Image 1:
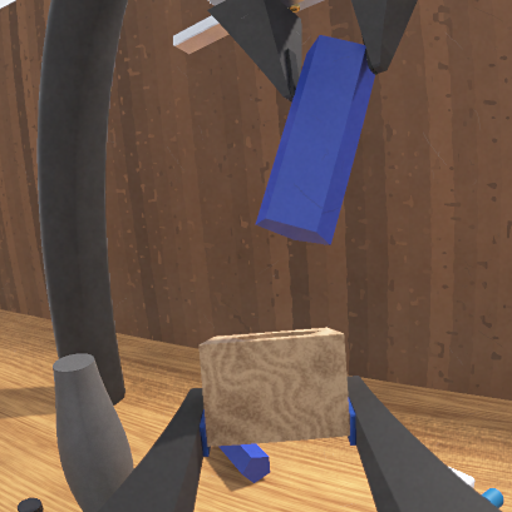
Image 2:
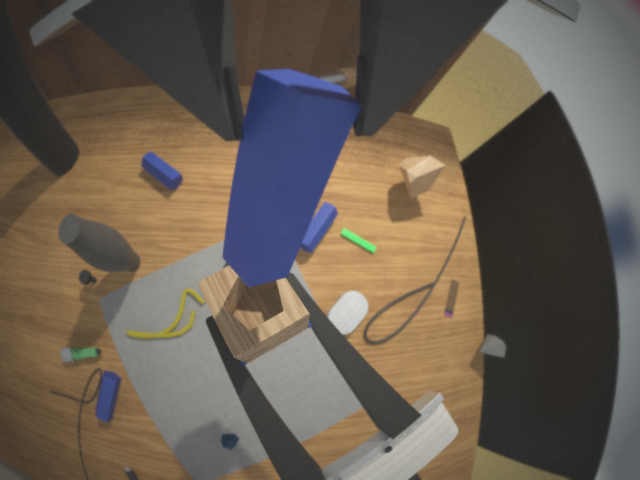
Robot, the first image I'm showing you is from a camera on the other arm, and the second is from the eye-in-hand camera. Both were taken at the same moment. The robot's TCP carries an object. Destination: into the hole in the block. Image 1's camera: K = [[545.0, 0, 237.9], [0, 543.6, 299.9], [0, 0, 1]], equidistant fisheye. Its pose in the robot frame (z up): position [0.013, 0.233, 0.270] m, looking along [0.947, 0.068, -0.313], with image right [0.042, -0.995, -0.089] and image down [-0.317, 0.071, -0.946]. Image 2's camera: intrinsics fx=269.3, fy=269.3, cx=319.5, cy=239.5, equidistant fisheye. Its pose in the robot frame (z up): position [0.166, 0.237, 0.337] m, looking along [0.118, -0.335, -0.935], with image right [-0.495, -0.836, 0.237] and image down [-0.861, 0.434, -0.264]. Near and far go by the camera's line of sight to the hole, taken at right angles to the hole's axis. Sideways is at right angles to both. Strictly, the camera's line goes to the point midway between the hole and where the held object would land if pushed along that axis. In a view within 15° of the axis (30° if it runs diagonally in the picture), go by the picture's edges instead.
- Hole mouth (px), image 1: (275,335)
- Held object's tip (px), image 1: (292,232)
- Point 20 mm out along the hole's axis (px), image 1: (270,272)
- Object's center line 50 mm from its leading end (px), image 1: (331,94)
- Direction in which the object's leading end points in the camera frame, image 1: [-0.28, 0.96, -0.03]
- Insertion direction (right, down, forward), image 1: [0.08, 1.00, -0.02]
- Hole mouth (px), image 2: (253,298)
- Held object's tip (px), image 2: (257,259)
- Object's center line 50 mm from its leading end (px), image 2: (291,139)
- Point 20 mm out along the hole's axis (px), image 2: (245,282)
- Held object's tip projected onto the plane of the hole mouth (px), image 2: (267,290)
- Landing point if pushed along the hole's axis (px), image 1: (300,333)
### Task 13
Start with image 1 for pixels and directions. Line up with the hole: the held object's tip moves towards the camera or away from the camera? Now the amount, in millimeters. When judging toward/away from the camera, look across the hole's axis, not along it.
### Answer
Towards, 0.7 mm
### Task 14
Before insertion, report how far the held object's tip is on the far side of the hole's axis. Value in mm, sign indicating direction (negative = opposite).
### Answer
0.7
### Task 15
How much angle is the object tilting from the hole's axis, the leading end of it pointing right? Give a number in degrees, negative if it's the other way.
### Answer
-21
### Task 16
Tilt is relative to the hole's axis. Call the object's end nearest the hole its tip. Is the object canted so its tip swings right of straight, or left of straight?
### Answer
Left
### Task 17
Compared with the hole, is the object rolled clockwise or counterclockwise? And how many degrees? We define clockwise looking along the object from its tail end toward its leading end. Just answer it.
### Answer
Clockwise, 5°
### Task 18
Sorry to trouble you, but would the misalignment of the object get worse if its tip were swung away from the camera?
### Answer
No
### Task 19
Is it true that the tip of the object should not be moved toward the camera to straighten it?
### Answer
Yes
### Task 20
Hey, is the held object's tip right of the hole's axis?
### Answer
Yes
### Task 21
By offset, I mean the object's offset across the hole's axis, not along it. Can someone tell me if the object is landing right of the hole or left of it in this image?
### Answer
It's landing right of it.
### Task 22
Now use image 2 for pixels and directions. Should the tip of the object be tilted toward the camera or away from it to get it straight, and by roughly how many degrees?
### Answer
Away from the camera, 5°
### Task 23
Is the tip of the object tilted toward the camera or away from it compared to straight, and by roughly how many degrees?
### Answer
Toward the camera, 5°
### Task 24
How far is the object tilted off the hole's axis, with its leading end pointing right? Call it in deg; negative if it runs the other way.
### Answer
-21
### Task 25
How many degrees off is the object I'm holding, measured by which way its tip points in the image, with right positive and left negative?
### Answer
-21°
